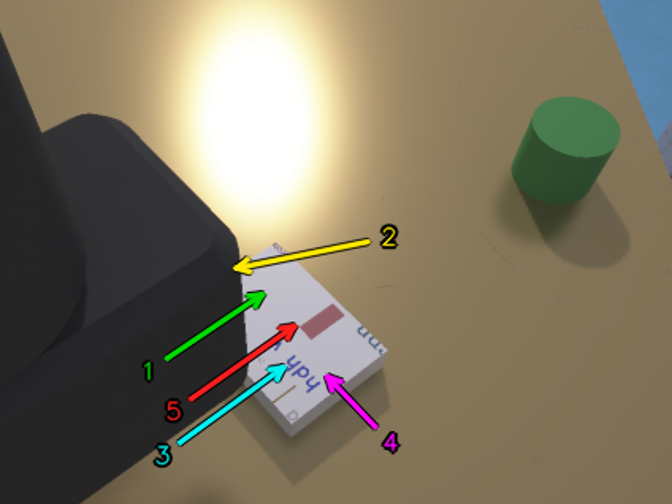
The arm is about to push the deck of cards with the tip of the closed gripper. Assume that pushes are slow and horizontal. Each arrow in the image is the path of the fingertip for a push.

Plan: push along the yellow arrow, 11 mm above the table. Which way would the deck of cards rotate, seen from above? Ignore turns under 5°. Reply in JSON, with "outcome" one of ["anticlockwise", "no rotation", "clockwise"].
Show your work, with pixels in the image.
The push goes from [367, 241] to [236, 268].
In the image, it goes mostly left.
The center of mass is at [283, 334].
The push's line passes above the center of mass.
Pushing left, above the center of mass, turns it counterclockwise.
Answer: {"outcome": "anticlockwise"}
